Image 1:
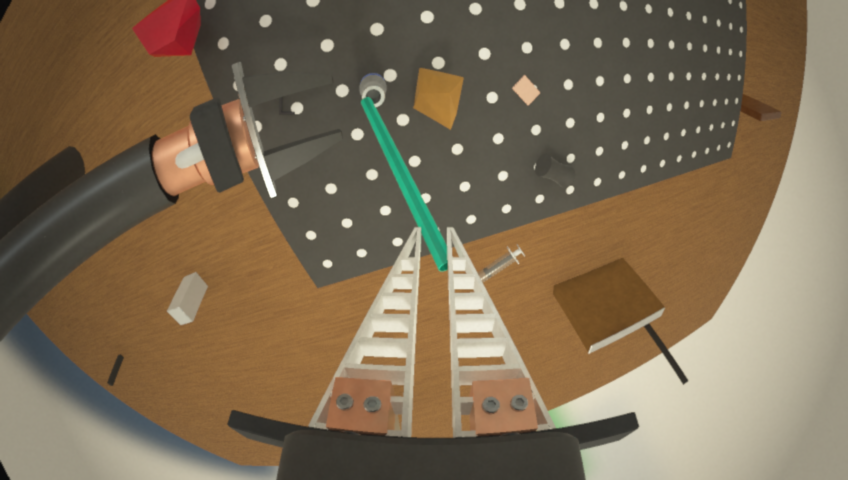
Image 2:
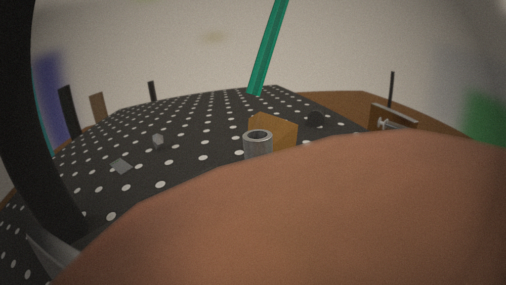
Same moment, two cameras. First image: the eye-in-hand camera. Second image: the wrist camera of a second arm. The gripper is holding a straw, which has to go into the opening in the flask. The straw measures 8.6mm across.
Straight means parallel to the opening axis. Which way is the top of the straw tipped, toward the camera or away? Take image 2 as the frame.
away
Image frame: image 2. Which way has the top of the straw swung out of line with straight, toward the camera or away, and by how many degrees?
Away from the camera, 12°
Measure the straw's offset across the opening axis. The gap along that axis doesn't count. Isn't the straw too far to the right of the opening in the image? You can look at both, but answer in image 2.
No
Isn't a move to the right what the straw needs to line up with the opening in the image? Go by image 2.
Yes
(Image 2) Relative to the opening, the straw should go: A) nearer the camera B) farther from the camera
B
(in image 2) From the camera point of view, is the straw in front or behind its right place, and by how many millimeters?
In front, 5.4 mm
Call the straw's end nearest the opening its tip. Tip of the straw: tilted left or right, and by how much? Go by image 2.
Left by 20°
